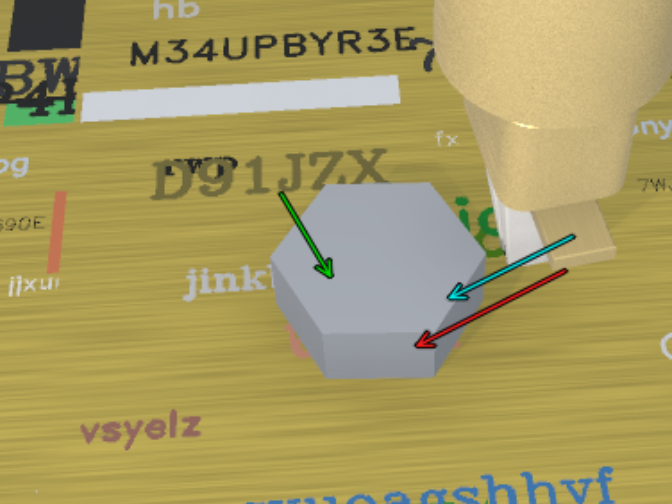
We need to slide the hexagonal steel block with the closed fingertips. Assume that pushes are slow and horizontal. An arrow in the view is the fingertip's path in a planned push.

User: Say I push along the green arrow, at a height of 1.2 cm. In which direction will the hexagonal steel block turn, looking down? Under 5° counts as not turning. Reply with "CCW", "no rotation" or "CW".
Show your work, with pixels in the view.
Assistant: The push goes from [281, 193] to [330, 275].
In the view, it goes mostly down.
The center of mass is at [378, 279].
The push's line passes left of the center of mass.
Pushing down, left of the center of mass, turns it counterclockwise.
Answer: CCW
